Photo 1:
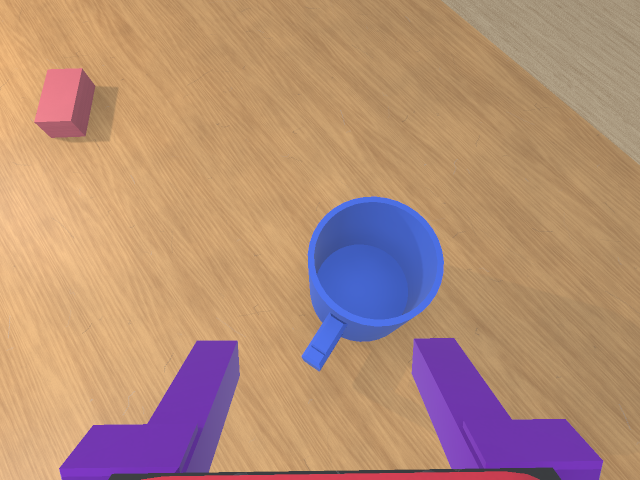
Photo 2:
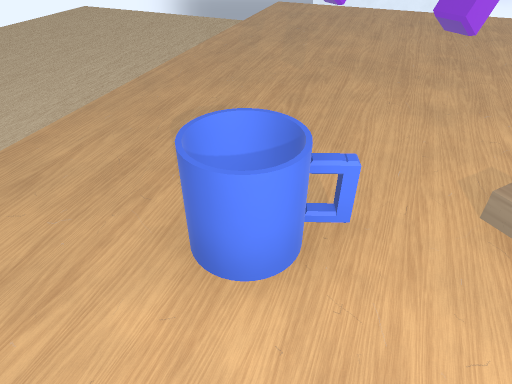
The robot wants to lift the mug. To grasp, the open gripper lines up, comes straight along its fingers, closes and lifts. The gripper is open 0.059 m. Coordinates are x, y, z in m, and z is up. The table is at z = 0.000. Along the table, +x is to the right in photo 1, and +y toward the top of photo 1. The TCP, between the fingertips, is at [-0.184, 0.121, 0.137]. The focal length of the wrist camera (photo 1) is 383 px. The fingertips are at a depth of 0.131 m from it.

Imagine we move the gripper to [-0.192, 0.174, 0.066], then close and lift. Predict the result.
It's held firmly, and lifts cleanly.
